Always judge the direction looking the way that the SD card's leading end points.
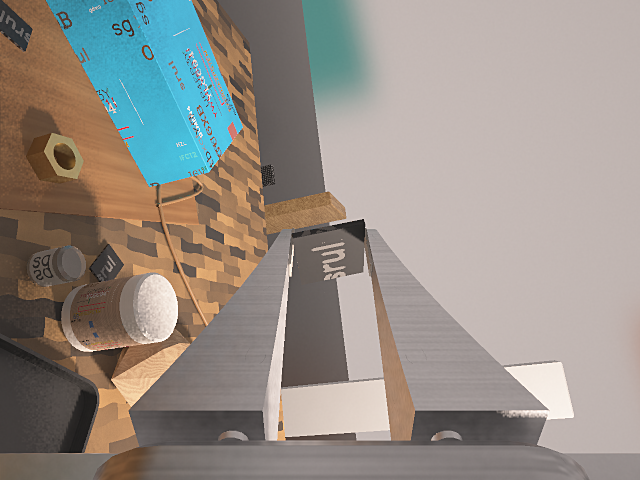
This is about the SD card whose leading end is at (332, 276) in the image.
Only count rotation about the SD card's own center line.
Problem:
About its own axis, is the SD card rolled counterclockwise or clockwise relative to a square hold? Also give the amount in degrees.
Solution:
Counterclockwise, 11 degrees

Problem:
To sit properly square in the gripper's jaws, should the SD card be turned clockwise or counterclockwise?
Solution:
Clockwise
